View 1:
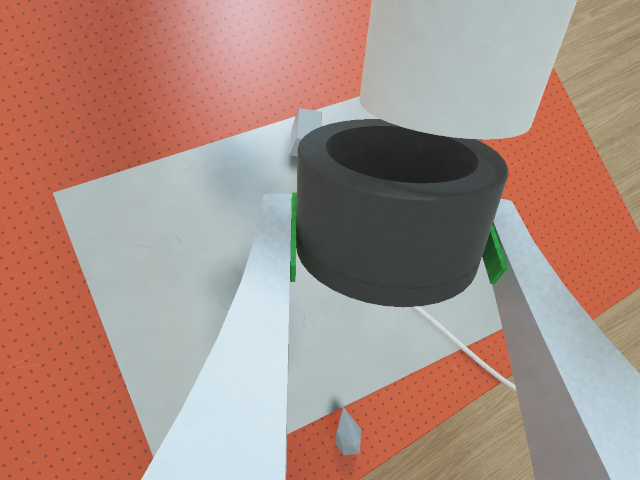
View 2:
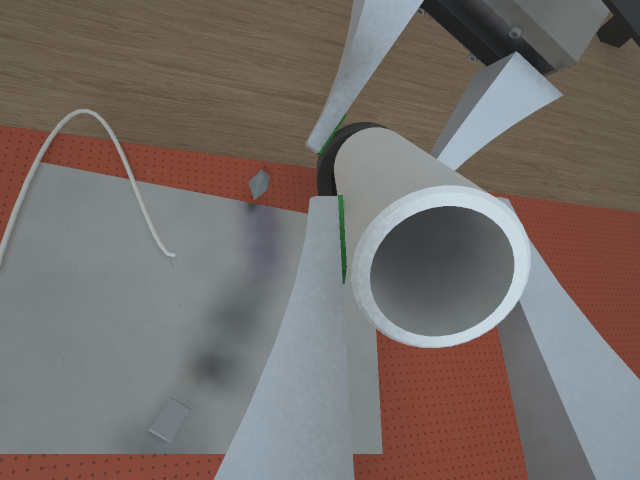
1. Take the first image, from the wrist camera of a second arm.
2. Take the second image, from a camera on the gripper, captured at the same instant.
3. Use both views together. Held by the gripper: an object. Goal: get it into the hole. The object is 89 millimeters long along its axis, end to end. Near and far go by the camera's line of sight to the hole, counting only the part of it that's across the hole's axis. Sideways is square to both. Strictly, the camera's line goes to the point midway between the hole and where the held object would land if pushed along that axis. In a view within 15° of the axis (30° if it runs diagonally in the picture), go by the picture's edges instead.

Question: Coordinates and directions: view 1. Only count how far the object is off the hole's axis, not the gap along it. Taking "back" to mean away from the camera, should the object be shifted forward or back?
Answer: back

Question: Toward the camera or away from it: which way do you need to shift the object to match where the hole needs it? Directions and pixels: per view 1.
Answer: Away

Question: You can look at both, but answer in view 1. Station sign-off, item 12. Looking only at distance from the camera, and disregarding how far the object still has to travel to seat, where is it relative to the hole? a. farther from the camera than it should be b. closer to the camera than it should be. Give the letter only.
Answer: b

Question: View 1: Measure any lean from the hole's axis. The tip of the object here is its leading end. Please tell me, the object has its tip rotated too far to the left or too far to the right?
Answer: Too far to the left.

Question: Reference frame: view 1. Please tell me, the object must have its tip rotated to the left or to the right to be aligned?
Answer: To the right.

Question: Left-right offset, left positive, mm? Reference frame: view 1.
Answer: -6 mm

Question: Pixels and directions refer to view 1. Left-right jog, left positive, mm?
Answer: 6 mm
